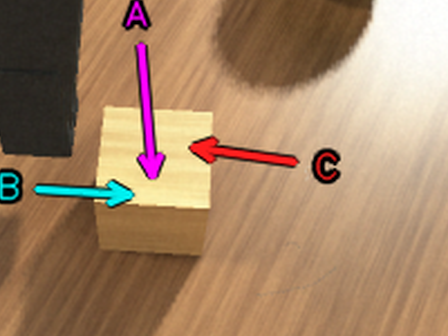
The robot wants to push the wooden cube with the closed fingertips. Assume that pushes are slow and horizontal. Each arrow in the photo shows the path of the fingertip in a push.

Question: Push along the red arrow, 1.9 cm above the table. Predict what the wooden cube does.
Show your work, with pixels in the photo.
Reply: The push goes from (293, 161) to (194, 147).
In the photo, it goes mostly left.
The center of mass is at (154, 182). Projected to the push's height, it's at (154, 175).
The push's line passes above the center of mass.
Pushing left, above the center of mass, turns it counterclockwise.
Answer: It slides, and turns counterclockwise by about 10° (seen from above).
